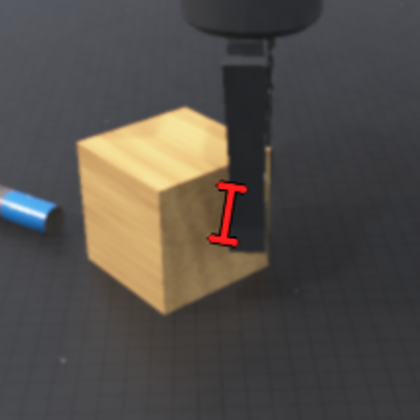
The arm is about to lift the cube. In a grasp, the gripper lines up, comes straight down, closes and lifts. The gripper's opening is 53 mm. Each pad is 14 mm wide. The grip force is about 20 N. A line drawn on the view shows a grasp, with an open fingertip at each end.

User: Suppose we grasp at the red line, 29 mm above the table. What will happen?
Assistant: A finger hits the cube on the way in.
